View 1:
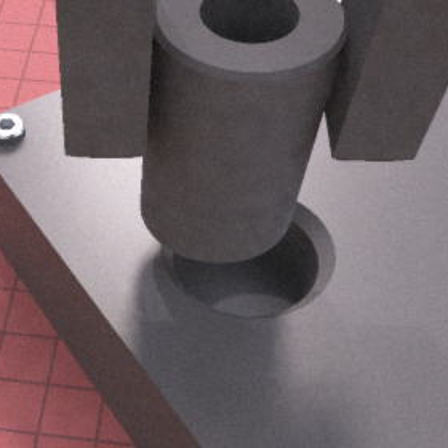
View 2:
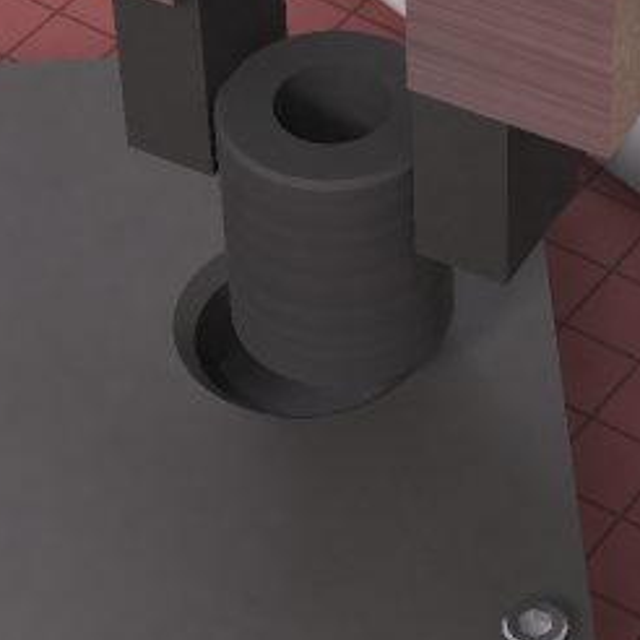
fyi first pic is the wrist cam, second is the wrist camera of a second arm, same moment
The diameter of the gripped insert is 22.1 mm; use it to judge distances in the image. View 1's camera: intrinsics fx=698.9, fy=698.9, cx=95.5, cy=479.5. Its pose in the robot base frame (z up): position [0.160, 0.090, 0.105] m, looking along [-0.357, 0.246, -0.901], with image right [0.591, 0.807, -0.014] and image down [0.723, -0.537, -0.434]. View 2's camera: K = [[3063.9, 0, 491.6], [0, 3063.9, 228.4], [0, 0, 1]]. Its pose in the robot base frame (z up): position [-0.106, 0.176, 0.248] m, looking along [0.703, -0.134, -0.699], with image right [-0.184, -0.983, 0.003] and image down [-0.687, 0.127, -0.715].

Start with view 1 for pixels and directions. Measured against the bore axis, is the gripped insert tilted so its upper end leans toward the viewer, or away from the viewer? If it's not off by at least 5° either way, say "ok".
ok
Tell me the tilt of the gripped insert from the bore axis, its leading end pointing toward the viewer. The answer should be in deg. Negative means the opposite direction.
0
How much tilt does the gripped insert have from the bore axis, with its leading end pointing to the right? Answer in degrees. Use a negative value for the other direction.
0
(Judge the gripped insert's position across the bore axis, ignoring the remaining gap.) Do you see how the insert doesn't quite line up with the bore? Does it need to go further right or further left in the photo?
It needs to go further right.
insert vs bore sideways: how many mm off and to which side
6 mm, left
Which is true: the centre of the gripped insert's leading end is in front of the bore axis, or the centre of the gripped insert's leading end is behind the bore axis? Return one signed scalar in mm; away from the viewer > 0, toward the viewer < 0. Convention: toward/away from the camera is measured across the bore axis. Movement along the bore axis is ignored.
1
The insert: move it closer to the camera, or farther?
Closer
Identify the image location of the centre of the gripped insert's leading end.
(215, 205)
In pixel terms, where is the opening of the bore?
(247, 249)
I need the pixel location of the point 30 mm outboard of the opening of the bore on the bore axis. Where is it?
(295, 57)
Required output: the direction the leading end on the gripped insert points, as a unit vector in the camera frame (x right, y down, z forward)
[0.01, 0.44, 0.90]
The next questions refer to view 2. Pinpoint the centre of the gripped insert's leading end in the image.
(342, 304)
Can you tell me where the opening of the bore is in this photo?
(304, 320)
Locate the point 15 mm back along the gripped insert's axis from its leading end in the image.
(337, 196)
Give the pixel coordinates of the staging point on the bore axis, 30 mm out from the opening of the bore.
(291, 100)
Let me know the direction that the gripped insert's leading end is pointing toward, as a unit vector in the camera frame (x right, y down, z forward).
[0.00, 0.71, 0.70]
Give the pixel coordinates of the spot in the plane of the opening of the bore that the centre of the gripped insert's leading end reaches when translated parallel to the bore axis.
(344, 351)
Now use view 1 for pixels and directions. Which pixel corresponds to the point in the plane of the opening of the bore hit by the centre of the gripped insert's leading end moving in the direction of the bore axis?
(209, 239)
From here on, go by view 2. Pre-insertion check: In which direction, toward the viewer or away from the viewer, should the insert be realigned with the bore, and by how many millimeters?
Away from the viewer, 5 mm
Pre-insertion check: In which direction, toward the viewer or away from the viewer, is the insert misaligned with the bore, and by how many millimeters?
Toward the viewer, 5 mm
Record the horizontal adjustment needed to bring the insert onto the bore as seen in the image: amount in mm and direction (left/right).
4 mm left
